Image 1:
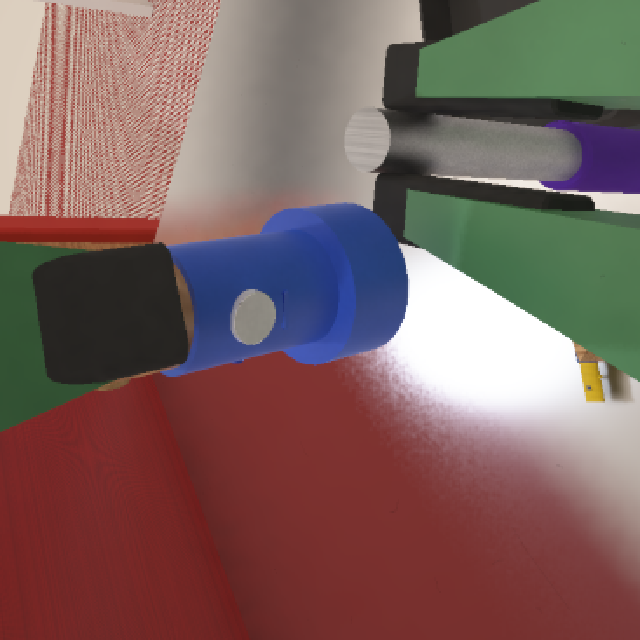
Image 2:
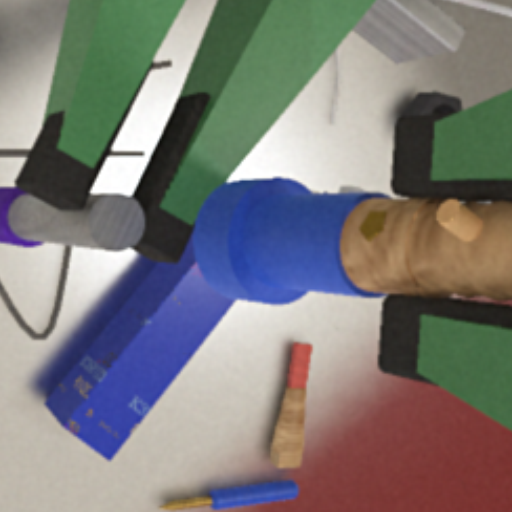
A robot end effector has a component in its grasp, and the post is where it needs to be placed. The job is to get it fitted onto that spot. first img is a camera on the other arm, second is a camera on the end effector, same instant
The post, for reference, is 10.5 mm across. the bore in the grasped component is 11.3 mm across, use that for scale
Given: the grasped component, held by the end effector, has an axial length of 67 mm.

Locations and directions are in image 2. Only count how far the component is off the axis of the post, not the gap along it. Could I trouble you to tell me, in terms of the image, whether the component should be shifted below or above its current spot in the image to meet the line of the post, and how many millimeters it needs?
Above, 1.3 mm
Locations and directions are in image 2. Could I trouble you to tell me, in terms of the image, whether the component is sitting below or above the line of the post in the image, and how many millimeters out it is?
Below, 1.3 mm
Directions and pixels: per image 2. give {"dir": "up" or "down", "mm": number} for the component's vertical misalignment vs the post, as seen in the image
{"dir": "down", "mm": 1.3}
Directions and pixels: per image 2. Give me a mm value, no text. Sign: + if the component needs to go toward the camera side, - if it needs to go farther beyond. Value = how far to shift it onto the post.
21.3
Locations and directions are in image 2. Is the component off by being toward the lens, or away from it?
Away from the lens, 21.3 mm.
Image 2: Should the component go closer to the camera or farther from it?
Closer
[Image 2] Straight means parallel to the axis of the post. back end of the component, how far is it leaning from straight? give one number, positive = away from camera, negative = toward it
+6°
